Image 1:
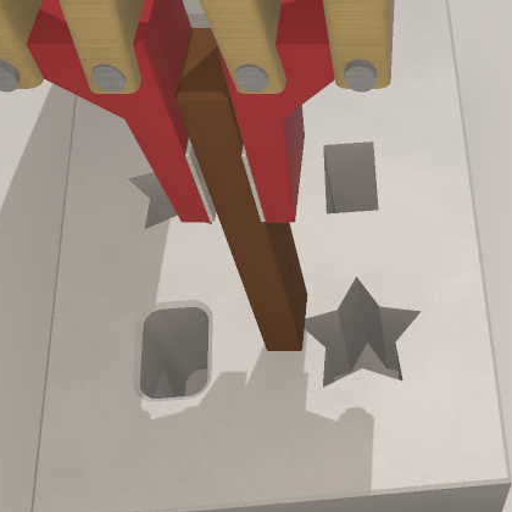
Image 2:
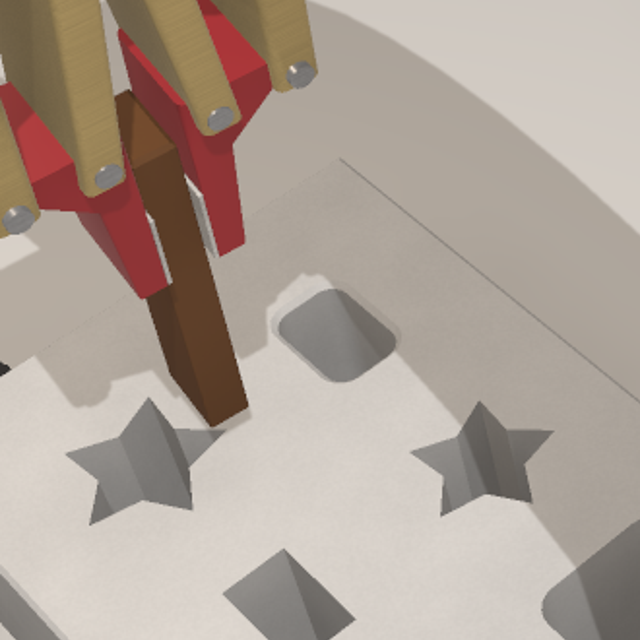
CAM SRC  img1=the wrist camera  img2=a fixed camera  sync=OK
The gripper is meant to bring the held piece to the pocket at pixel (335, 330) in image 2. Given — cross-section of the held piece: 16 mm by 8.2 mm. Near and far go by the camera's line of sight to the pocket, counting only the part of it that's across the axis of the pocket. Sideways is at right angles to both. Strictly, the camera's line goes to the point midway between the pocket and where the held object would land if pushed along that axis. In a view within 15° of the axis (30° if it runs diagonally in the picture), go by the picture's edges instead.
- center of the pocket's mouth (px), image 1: (173, 349)
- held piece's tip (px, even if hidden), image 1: (288, 323)
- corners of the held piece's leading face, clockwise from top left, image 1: (276, 297), (305, 297), (300, 350), (270, 350)
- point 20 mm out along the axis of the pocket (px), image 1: (147, 312)
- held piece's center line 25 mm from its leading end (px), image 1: (268, 260)
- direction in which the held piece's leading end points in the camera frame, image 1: [0.00, 0.50, 0.87]
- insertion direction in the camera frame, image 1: [-0.01, 0.41, 0.91]
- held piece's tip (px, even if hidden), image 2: (210, 392)
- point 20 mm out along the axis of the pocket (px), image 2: (315, 263)
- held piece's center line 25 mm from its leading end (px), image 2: (186, 314)
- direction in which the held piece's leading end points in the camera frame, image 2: [-0.05, 0.63, 0.78]
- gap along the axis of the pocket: 7 mm
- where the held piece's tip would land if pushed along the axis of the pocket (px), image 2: (218, 415)
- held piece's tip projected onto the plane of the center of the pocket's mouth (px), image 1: (292, 336)

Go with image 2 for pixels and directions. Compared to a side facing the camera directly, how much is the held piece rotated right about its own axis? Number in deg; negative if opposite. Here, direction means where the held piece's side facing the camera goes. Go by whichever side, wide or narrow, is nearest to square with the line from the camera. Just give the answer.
17

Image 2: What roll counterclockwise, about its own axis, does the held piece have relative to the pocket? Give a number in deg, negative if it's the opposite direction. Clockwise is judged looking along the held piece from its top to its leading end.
-5

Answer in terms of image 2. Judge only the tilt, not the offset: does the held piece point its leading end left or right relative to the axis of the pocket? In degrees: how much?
left, 2°

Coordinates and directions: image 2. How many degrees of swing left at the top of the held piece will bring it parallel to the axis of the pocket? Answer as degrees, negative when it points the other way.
2

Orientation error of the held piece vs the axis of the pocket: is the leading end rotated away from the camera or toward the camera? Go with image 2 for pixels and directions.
away

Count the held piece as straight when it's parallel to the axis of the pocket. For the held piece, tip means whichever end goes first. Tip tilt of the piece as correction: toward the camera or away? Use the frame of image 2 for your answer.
As correction, the tip should be tilted 6° toward the camera.

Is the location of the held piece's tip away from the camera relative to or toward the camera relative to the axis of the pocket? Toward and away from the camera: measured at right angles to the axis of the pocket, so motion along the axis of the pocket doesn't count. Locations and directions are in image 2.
toward

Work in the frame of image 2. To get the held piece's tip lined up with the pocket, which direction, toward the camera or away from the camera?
away

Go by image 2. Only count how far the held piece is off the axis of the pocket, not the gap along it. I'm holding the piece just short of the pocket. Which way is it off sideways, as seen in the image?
Left.

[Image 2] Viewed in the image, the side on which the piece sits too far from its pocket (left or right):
Left

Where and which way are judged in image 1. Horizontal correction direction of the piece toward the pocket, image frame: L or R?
L

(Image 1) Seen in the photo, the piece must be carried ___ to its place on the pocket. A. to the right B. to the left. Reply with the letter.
B
